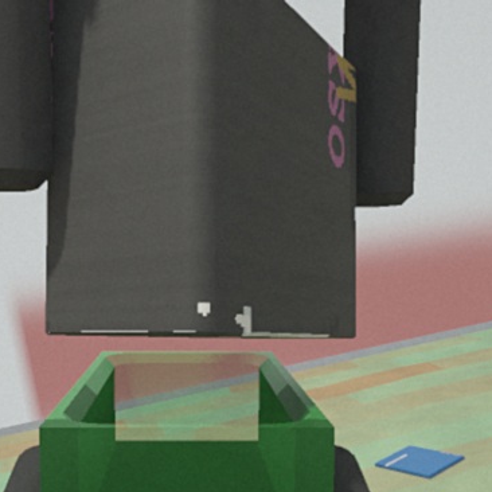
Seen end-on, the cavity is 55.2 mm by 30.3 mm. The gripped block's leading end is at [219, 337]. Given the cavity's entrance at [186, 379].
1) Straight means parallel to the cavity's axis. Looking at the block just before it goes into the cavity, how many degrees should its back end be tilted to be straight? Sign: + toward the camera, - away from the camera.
+8°
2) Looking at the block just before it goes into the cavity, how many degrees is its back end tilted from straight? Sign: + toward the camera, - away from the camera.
-8°
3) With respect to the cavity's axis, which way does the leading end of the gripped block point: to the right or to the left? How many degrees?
0 degrees
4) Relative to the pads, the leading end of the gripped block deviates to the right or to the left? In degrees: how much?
left, 4 degrees
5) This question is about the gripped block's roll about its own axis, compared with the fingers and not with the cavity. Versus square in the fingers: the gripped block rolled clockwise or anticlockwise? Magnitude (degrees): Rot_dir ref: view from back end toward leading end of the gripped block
anticlockwise, 26 degrees
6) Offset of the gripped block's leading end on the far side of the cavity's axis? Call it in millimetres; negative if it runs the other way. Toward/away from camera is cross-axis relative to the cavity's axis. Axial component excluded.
-7.9
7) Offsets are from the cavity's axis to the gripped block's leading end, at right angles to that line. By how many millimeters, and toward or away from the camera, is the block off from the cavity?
7.9 mm toward the camera.
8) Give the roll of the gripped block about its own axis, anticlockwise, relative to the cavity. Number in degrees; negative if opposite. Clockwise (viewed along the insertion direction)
-35
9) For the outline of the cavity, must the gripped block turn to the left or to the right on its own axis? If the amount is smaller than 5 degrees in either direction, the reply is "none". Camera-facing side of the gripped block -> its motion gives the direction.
right
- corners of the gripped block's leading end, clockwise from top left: [34, 335], [202, 334], [361, 338], [229, 338]
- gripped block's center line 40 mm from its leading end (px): [220, 91]
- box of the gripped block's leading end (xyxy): [34, 334, 361, 338]
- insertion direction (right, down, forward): [0.00, 0.99, 0.11]
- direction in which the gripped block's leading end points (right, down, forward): [-0.01, 1.00, -0.03]
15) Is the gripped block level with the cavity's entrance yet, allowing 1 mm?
no
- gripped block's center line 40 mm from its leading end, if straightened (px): [221, 79]
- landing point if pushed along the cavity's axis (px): [219, 388]
